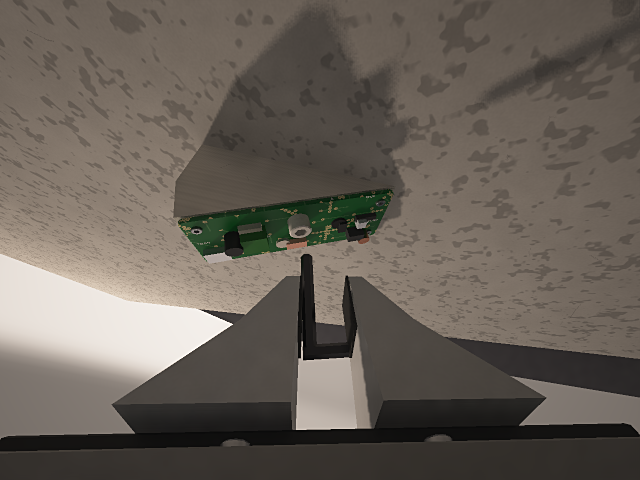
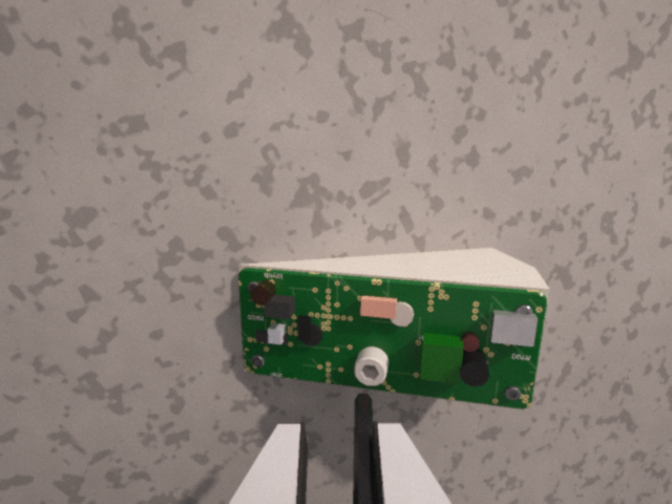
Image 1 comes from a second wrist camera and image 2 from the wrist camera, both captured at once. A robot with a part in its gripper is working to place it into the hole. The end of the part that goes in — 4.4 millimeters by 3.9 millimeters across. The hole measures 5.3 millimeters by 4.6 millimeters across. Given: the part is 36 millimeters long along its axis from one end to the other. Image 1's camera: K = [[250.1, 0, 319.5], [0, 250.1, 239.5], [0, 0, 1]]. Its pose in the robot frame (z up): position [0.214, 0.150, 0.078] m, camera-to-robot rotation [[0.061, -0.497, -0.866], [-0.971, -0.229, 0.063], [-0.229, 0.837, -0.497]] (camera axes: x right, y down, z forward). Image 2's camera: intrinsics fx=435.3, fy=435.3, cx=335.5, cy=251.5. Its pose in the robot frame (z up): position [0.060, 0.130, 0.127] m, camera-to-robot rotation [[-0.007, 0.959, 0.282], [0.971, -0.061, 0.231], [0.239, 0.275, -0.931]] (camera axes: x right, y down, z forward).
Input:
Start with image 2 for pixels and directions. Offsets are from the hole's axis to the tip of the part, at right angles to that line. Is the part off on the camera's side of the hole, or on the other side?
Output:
the other side
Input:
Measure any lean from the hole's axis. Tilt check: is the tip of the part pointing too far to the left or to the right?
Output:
left
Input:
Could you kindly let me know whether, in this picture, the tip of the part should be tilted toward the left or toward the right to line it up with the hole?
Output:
The tip should be tilted toward the right.
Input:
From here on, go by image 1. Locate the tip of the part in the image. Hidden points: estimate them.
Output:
(306, 256)
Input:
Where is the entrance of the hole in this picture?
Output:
(300, 232)
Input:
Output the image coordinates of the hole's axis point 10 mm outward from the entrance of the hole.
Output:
(305, 254)
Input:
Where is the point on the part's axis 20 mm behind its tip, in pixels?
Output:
(308, 307)
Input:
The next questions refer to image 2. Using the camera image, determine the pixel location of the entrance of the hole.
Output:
(369, 372)
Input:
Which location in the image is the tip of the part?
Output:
(363, 398)
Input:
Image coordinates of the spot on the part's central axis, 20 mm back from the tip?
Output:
(364, 460)
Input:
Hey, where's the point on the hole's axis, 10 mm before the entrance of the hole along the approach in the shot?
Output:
(364, 393)
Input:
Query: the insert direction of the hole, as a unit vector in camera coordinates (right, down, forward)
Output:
[0.22, -0.27, 0.94]
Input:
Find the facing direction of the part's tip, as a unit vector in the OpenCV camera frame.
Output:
[0.05, -0.33, 0.94]
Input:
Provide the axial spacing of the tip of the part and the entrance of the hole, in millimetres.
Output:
11.2
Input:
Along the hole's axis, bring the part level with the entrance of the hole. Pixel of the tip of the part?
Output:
(369, 375)
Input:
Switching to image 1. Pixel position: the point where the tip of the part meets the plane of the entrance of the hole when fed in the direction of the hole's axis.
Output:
(301, 231)
